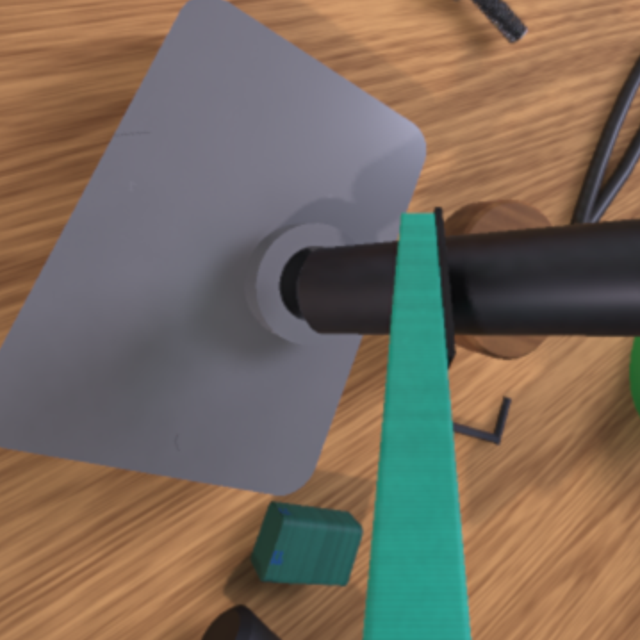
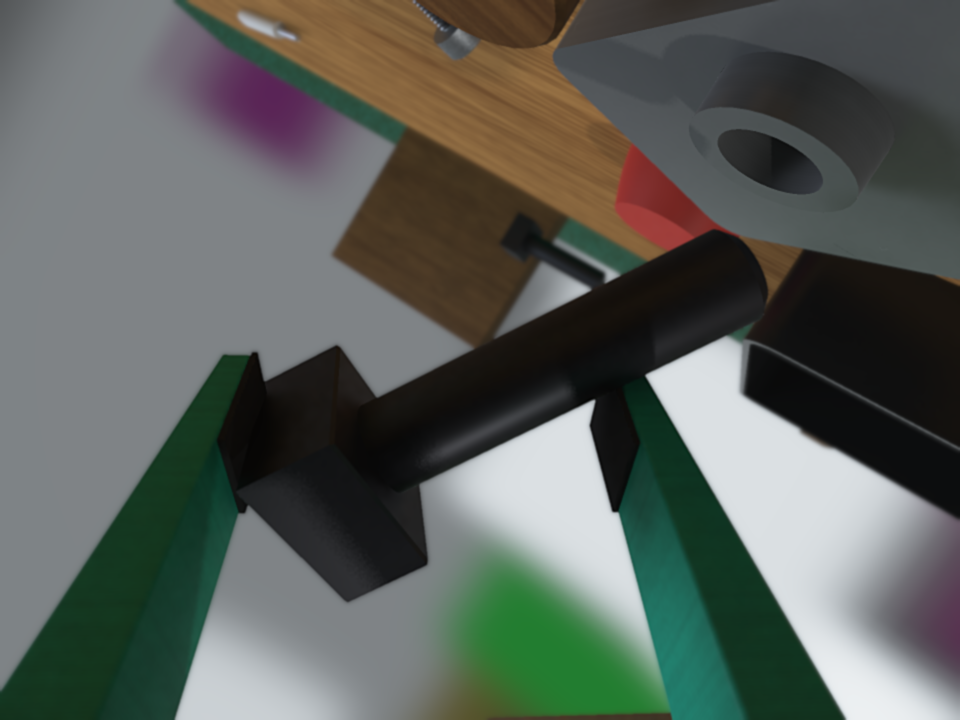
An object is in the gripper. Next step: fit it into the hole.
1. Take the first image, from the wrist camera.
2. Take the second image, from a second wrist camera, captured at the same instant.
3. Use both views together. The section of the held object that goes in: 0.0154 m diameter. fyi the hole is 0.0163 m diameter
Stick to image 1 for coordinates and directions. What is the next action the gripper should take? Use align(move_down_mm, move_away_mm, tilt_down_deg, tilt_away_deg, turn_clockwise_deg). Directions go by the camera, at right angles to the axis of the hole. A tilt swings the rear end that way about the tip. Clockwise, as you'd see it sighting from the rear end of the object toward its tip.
align(-1.3, 6.1, 13, -29, 0)
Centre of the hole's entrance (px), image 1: (315, 283)
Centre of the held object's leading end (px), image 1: (315, 290)
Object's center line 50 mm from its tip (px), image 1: (621, 277)
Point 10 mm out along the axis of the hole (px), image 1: (336, 288)
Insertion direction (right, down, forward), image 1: [-0.51, 0.03, 0.86]
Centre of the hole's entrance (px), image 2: (768, 163)
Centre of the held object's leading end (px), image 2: (745, 269)
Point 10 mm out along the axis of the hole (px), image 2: (729, 221)
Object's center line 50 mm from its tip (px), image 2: (451, 414)
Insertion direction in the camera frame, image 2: [0.53, -0.85, -0.08]
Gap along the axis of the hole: 14.3 mm
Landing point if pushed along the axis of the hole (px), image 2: (800, 187)
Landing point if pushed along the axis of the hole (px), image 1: (287, 283)
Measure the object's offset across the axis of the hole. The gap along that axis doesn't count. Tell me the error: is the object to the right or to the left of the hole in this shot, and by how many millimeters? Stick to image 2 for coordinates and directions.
To the right, 5.7 millimeters
